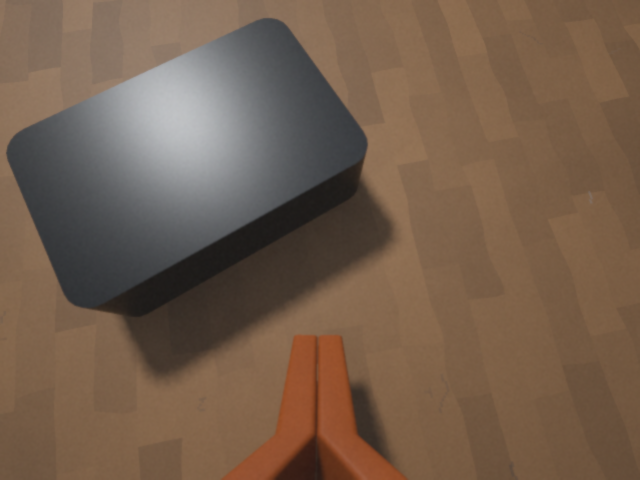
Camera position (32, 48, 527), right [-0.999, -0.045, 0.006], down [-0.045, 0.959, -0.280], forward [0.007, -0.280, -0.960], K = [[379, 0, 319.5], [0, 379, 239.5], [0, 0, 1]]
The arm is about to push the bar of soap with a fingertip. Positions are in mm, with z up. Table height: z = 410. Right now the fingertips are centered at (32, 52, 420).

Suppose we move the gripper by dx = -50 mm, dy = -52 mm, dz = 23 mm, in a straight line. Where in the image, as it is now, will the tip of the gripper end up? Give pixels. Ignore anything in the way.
(527, 154)

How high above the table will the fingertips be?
33 mm

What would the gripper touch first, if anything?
Nothing
